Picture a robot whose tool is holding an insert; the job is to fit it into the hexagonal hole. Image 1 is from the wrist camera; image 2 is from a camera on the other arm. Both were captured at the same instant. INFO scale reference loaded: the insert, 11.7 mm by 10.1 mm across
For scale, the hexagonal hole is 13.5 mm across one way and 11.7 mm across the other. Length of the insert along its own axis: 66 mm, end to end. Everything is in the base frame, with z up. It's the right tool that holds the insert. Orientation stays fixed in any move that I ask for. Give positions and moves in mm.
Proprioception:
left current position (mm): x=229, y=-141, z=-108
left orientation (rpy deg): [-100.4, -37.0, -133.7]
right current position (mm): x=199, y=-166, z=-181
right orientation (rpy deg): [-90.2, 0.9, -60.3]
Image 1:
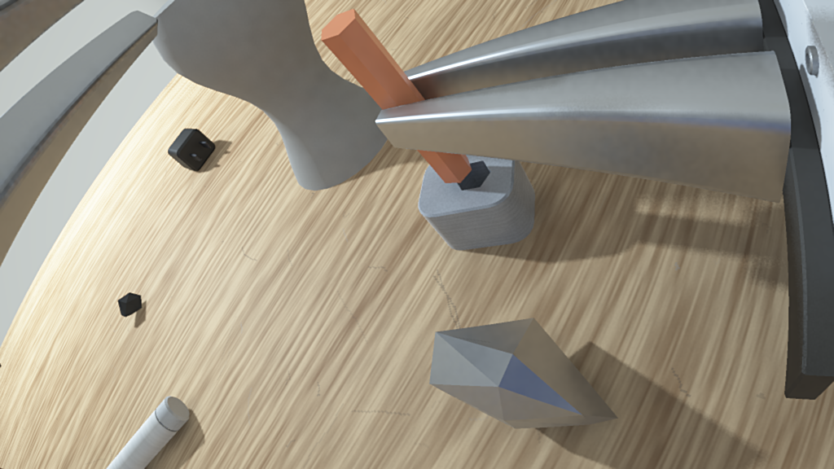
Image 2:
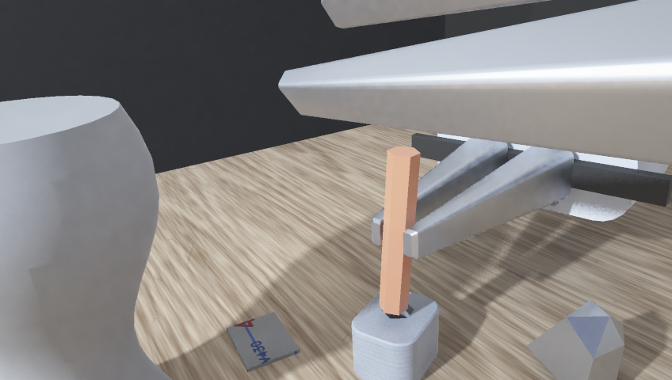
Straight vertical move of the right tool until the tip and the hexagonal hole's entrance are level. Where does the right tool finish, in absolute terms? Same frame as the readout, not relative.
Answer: x=199, y=-166, z=-185
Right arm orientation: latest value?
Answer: [-90.2, 0.9, -60.3]
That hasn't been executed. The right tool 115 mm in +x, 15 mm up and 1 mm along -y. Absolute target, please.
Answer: x=314, y=-167, z=-166
